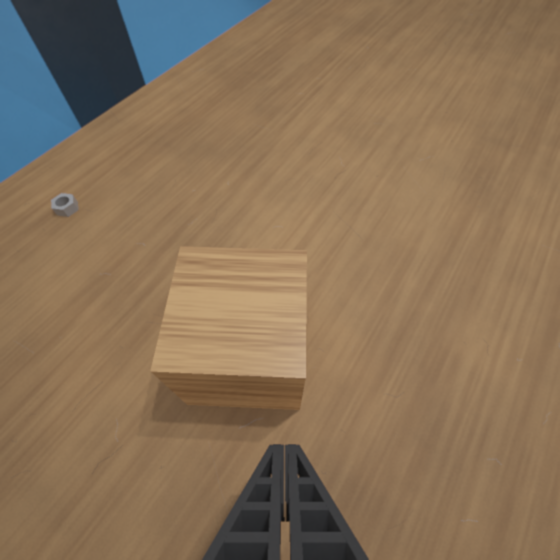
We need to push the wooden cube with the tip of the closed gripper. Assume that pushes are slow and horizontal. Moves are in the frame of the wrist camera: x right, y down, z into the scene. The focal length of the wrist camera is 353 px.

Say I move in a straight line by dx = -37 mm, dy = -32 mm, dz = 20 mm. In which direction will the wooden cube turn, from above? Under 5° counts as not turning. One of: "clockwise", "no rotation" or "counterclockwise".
clockwise

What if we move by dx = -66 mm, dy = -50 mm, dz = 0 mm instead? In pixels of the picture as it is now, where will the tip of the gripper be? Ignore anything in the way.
[113, 322]

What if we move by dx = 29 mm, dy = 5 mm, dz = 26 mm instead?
[346, 434]

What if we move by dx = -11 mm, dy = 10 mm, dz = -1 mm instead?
[255, 478]

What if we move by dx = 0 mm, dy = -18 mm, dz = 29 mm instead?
[283, 382]

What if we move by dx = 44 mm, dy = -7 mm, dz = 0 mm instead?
[398, 434]

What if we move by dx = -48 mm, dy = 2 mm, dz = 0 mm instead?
[159, 458]
